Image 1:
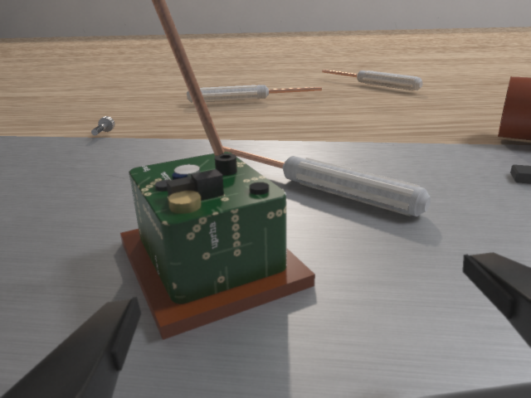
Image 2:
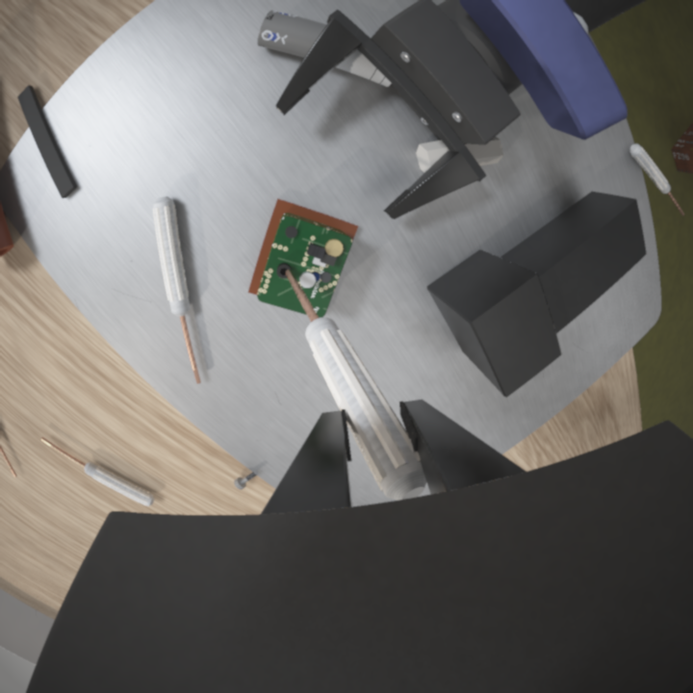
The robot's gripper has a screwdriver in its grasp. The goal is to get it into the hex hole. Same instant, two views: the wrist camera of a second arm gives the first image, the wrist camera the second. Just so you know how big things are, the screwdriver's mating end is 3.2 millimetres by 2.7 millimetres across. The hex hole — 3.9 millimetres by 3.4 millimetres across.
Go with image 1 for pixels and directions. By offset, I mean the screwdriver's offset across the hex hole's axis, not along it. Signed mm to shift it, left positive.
-1.6 mm
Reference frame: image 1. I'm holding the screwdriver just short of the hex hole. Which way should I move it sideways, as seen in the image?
Right.
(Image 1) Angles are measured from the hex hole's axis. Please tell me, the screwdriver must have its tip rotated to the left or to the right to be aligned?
To the left.
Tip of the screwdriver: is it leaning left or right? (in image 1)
Right.
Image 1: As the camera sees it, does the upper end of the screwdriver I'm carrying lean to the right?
No
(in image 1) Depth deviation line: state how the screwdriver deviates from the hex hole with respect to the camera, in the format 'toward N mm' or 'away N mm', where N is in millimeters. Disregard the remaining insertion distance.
toward 1.5 mm
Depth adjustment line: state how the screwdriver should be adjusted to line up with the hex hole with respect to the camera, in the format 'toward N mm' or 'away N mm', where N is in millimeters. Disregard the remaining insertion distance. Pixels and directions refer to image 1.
away 1.5 mm
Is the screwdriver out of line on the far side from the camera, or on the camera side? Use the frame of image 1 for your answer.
On the camera side, 1.5 mm.
